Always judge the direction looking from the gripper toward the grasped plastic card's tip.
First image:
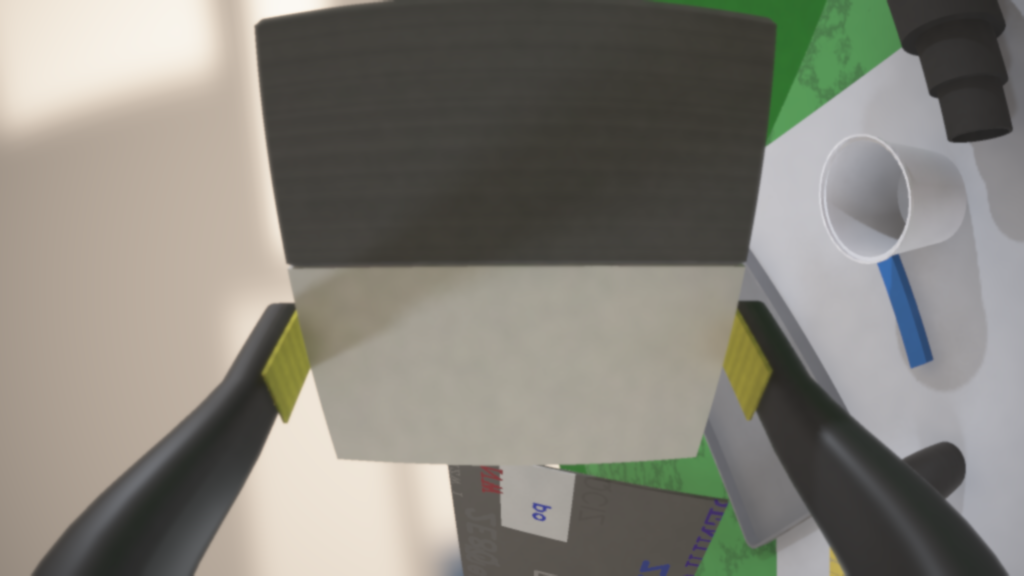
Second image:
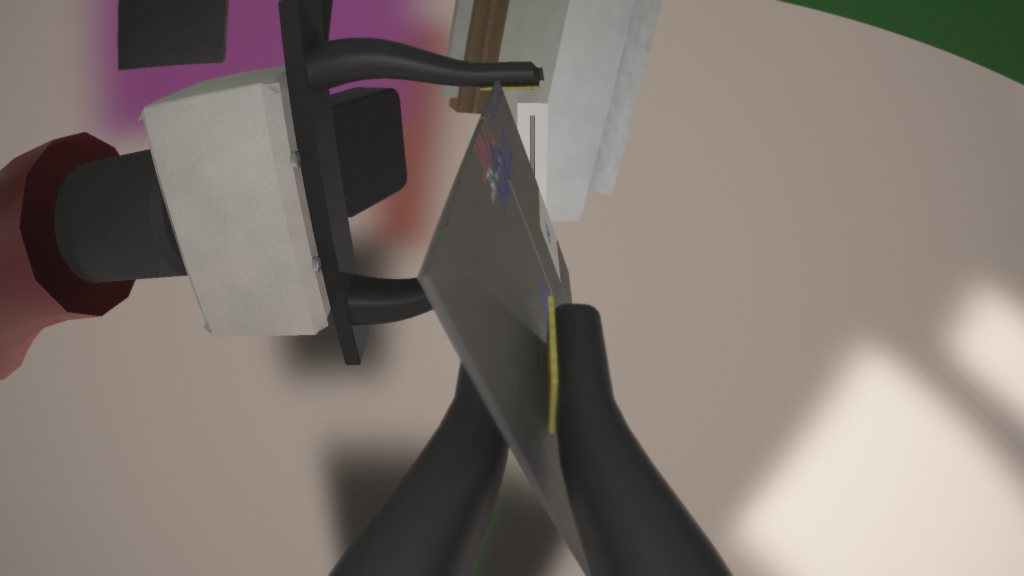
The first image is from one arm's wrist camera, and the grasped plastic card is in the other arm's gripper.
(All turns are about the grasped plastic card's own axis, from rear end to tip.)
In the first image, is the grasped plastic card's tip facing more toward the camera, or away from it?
toward
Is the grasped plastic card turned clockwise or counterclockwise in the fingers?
counterclockwise
